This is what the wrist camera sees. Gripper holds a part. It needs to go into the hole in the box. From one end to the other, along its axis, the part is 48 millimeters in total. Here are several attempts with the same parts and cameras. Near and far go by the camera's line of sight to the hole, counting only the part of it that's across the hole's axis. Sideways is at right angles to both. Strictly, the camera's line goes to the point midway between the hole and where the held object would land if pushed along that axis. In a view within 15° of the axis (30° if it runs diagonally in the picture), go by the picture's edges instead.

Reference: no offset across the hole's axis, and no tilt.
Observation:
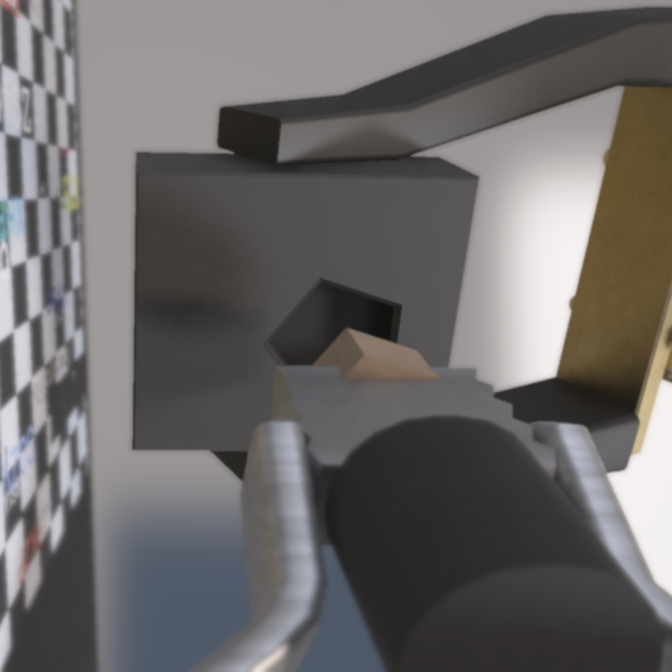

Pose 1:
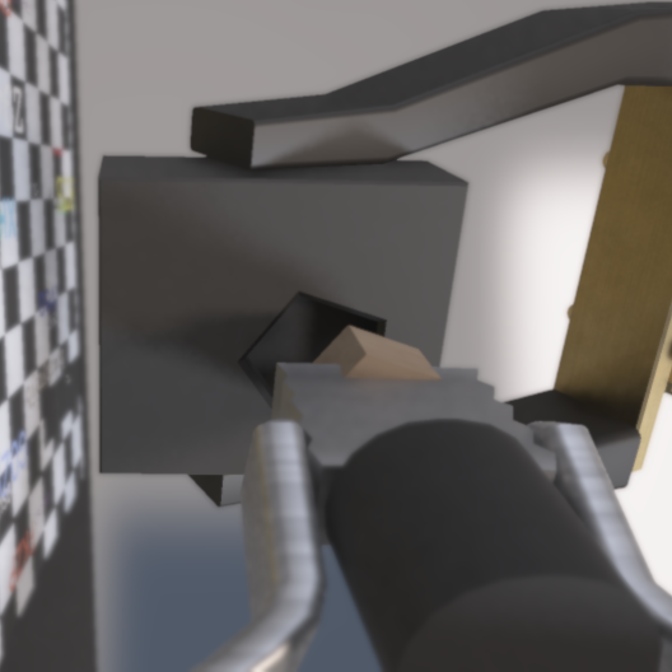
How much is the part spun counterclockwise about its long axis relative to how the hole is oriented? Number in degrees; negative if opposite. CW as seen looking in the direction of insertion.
-1
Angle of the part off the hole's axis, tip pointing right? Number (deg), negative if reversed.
1
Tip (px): (359, 379)
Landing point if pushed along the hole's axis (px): (351, 365)
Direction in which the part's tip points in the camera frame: [-0.02, -0.36, 0.93]

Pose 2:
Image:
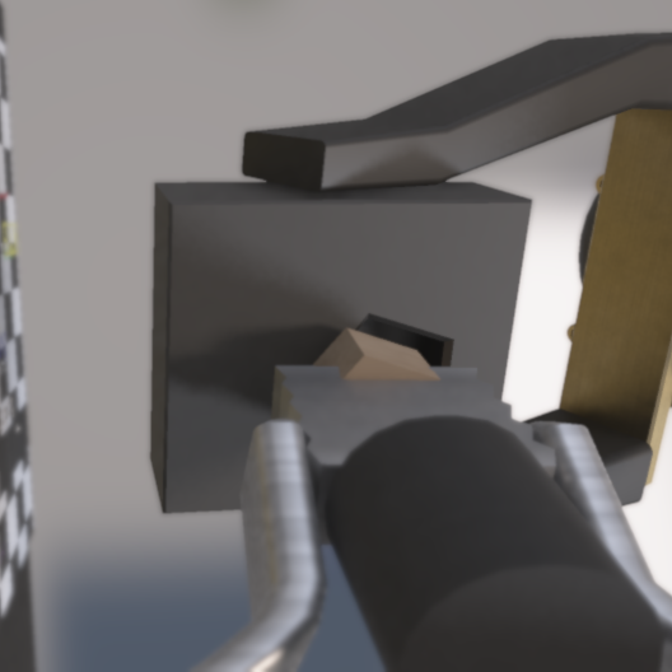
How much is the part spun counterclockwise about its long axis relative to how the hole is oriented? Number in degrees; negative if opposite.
0
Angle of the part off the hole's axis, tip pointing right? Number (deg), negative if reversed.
6
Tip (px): (358, 381)
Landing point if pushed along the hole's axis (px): (356, 379)
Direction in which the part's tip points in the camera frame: [-0.02, -0.34, 0.94]

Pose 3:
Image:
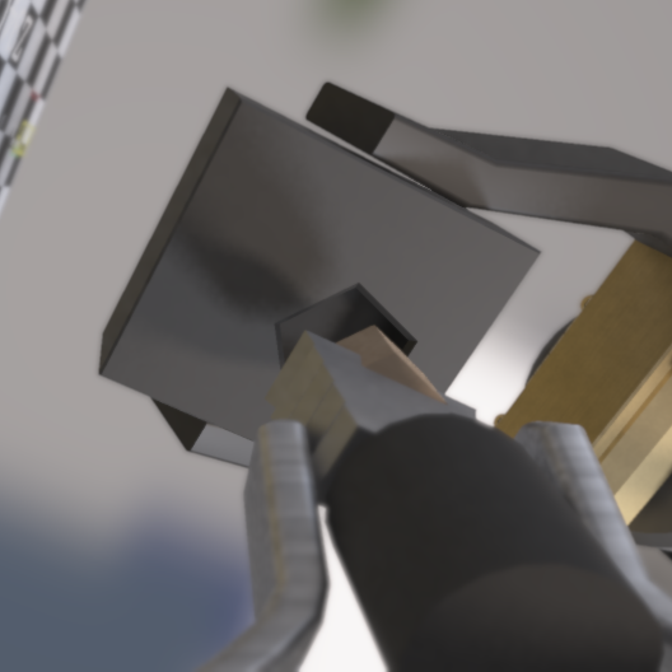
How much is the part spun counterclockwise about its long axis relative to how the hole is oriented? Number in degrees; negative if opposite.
0
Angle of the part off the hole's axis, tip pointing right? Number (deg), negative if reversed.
0
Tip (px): (357, 381)
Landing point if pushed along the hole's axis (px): (341, 354)
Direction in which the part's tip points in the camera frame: [-0.02, -0.34, 0.94]
